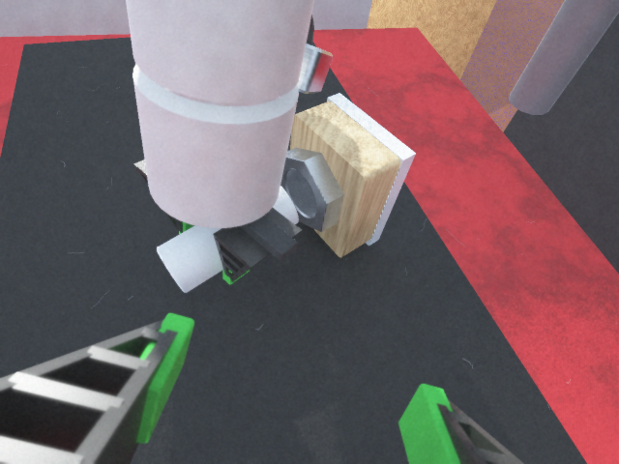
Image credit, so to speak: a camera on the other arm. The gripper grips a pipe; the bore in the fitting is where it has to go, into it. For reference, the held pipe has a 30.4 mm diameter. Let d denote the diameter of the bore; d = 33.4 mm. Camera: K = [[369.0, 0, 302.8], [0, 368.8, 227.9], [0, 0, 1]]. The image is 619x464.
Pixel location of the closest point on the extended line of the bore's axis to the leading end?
(281, 202)

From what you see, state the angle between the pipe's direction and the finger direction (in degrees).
107.3

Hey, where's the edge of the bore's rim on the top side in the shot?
(288, 170)

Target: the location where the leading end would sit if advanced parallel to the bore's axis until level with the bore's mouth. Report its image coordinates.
(302, 193)

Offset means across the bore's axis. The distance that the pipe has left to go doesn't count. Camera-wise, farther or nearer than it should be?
Nearer

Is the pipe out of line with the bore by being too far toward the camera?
Yes

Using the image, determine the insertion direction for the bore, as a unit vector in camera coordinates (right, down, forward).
[0.80, -0.44, 0.41]

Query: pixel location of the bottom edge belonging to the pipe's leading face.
(296, 223)

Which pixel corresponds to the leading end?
(284, 202)

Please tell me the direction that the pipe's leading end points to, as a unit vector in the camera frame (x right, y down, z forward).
[0.81, -0.52, 0.28]

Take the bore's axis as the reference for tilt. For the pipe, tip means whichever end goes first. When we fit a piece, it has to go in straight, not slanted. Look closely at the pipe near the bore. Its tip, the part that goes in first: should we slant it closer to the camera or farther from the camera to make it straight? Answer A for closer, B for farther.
B

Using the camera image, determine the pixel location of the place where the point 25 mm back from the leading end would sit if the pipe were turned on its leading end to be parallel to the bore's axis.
(250, 219)

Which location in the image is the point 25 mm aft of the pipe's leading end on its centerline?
(250, 222)

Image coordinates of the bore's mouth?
(299, 193)

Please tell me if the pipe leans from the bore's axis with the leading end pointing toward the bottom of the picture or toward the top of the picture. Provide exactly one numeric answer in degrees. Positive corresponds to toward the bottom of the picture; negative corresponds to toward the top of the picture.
-4.2
